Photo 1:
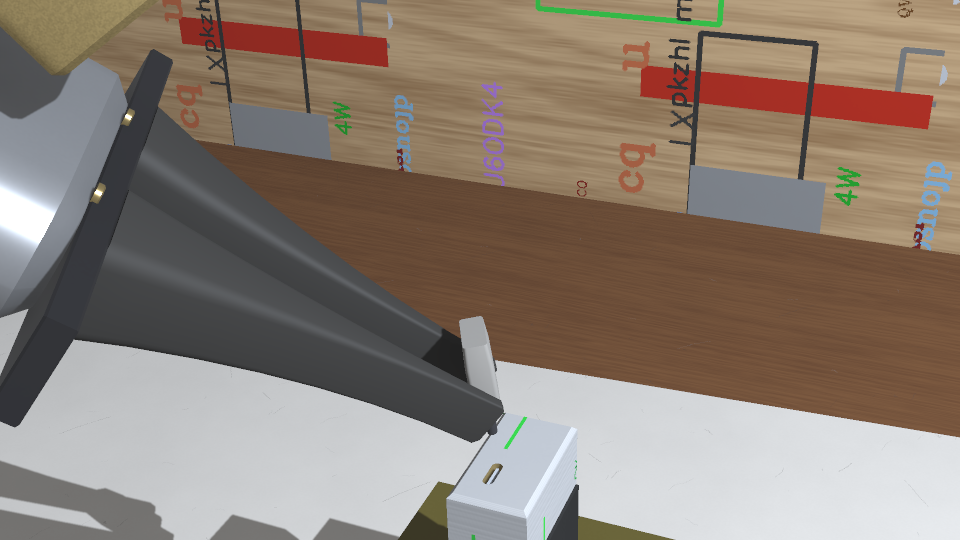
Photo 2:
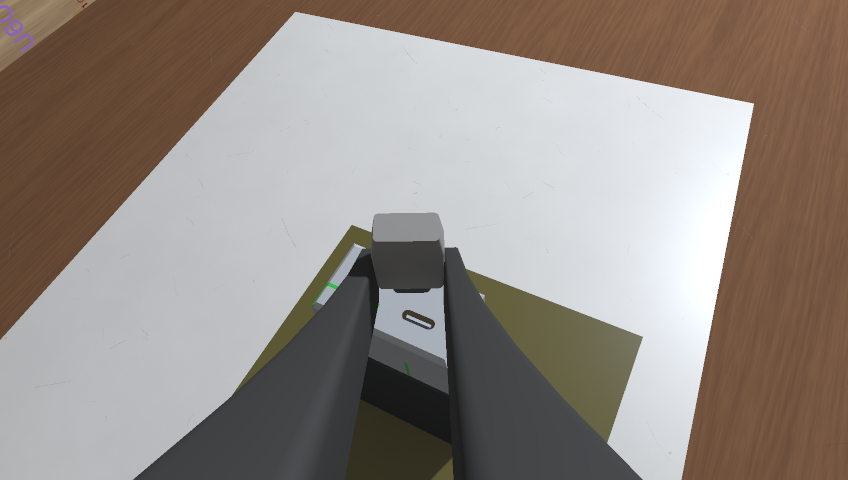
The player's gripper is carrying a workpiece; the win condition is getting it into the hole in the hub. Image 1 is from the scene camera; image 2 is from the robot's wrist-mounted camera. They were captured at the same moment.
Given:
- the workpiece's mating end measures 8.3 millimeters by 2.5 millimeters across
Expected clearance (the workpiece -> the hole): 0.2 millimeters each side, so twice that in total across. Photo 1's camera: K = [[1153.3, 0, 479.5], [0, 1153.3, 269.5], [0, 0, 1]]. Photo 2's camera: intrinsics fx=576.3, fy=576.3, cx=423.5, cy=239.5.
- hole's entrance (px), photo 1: [492, 473]
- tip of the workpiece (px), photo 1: [491, 424]
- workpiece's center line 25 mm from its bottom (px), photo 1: [474, 342]
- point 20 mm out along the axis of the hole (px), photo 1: [490, 407]
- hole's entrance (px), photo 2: [418, 319]
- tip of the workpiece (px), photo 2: [412, 287]
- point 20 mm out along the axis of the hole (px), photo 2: [408, 276]
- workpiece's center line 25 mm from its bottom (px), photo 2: [407, 235]
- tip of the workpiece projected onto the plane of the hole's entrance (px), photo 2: [418, 319]
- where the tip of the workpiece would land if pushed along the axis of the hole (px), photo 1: [492, 474]
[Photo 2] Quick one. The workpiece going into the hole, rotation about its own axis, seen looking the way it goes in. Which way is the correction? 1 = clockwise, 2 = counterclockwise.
1
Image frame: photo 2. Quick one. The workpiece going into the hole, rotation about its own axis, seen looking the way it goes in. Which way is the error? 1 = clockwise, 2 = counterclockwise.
2
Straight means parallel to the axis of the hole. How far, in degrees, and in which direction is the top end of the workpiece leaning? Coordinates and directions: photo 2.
3° to the right
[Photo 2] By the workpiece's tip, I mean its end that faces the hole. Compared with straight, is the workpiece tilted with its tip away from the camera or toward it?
It's tilted with its tip away from the camera.
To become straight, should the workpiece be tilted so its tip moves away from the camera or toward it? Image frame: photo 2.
It should be tilted so its tip moves toward the camera.
